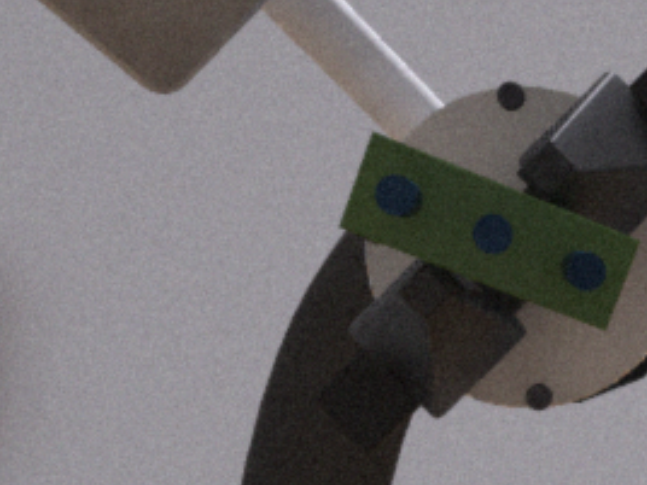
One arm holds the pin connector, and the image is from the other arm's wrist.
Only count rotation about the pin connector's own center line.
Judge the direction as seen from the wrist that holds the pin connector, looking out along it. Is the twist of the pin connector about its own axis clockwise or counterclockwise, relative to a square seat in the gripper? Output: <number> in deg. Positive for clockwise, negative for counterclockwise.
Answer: 25
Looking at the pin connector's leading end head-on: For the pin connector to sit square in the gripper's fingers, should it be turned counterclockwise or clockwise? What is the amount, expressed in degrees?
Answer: Clockwise, 25 degrees
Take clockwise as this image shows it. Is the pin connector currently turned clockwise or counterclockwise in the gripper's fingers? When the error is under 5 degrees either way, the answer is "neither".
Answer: Counterclockwise
